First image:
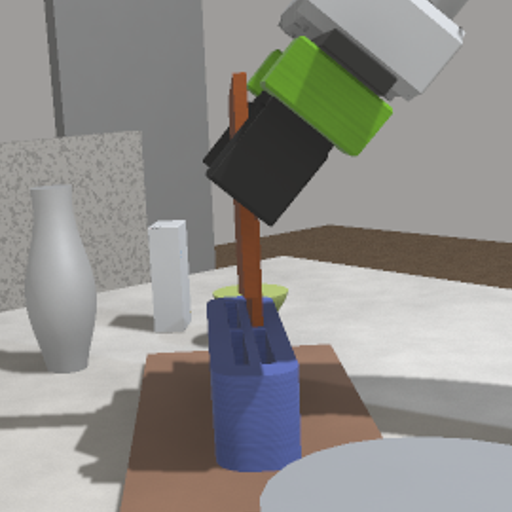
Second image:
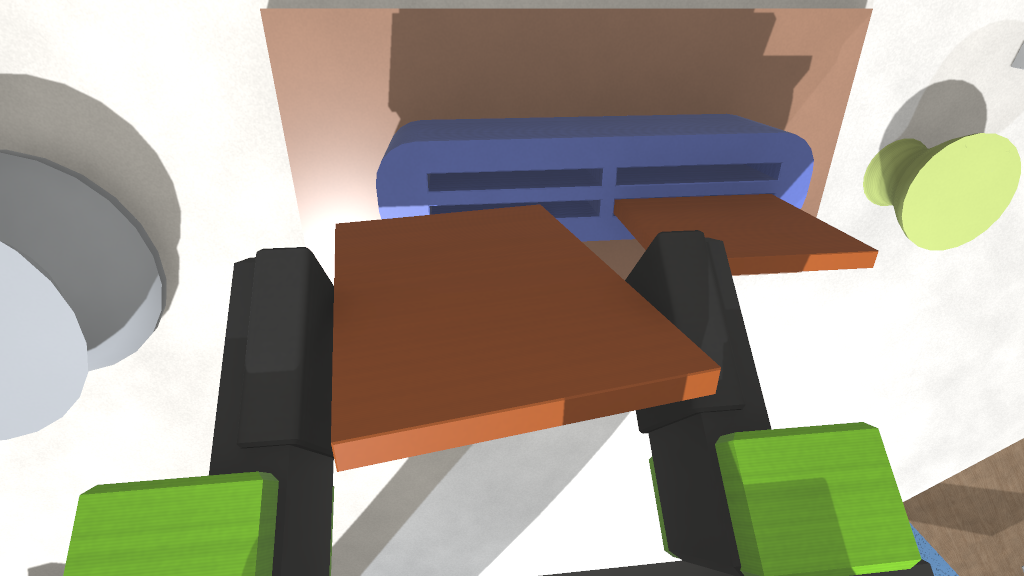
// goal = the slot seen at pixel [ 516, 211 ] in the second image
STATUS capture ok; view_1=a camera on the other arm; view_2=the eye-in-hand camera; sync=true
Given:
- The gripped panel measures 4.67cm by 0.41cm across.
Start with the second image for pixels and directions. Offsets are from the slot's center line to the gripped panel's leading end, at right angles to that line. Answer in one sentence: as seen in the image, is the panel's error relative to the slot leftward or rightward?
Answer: Its error is leftward.
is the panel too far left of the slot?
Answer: yes
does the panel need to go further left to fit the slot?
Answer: no
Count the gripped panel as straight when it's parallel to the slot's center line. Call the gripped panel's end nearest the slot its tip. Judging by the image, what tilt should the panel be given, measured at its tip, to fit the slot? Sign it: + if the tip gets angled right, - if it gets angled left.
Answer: 10°
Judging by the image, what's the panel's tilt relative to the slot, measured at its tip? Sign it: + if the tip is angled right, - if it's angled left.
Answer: -10°
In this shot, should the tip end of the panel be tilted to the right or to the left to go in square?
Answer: It should be tilted to the right.
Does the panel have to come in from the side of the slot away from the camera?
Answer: No
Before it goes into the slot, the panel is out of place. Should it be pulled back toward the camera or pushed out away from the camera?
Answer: Pushed out
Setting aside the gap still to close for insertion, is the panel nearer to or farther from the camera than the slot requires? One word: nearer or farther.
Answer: nearer
